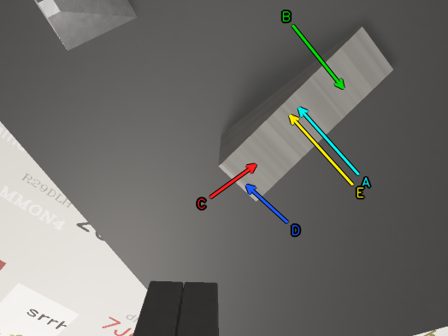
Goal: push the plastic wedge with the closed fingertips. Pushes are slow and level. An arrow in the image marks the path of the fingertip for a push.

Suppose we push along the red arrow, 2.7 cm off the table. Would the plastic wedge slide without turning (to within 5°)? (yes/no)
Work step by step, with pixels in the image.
The push goes from [210, 197] to [254, 165].
In the image, it goes mostly right.
The center of mass is at [285, 126]. Projected to the push's height, it's at [288, 140].
The push's line passes through the center of mass.
Pushing right, through the center of mass, slides it with almost no turn.
Answer: yes
